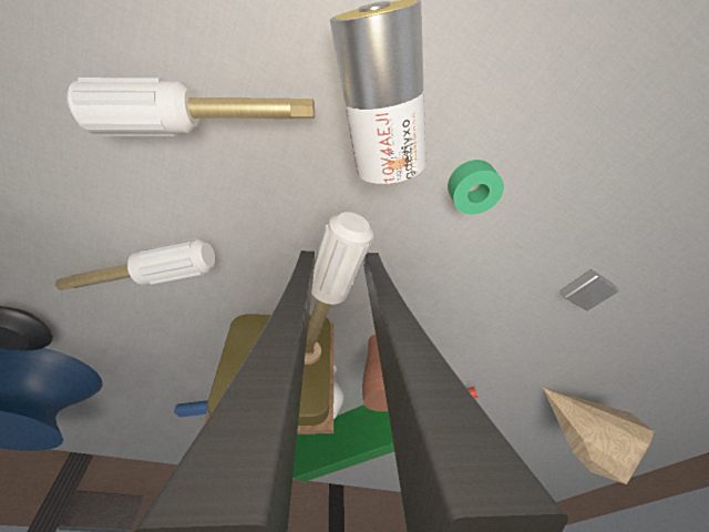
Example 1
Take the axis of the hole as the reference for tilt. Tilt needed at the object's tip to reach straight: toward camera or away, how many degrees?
Toward, 2.1°

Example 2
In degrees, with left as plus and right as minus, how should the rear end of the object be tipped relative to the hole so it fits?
+13.4°

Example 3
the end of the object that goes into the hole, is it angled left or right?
left

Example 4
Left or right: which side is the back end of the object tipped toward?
Right

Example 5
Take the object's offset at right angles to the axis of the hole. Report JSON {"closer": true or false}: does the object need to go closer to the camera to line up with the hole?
{"closer": false}

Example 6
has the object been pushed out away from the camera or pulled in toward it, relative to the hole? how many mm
pulled in toward the camera, 7 mm

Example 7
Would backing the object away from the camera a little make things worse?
No
